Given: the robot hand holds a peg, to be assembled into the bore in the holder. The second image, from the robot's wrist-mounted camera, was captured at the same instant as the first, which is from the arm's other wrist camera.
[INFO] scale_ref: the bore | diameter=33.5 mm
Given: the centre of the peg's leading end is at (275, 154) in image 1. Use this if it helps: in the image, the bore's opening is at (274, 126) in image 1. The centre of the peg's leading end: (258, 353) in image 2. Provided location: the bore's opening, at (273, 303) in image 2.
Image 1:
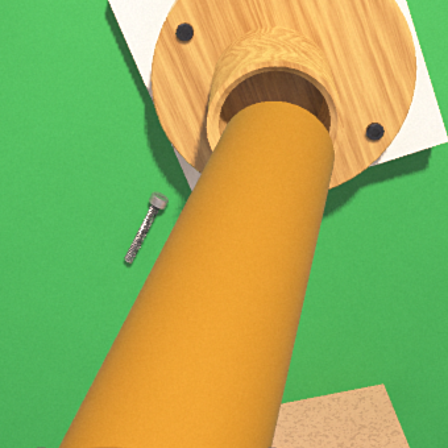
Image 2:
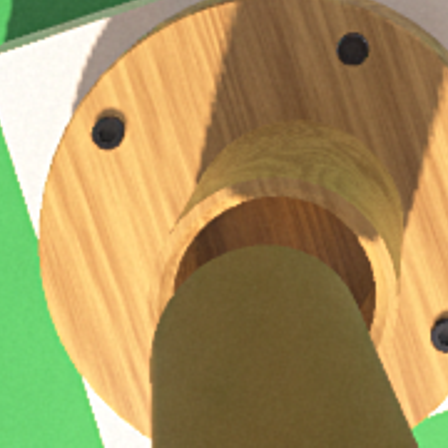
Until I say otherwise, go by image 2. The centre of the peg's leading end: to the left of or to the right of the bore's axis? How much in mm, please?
right, 0.2 mm

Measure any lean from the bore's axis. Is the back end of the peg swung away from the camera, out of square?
No

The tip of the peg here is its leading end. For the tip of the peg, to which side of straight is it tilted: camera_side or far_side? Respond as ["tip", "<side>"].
["tip", "far_side"]

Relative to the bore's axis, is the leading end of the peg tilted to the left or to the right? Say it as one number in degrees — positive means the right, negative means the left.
-9

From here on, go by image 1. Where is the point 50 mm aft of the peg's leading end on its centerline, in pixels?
(241, 248)

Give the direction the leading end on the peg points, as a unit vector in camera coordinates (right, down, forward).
[0.30, -0.45, 0.84]

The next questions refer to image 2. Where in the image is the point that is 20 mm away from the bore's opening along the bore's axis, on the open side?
(259, 349)

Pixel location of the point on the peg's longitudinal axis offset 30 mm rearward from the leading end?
(274, 429)

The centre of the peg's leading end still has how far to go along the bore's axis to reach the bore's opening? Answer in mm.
21.9 mm

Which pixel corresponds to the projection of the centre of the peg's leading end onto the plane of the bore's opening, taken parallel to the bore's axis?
(274, 302)

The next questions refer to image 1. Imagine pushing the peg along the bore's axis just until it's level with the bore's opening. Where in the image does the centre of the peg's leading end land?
(273, 126)

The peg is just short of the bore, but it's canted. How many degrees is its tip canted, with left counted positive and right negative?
-11°

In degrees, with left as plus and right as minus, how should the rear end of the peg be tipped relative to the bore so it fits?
-11°
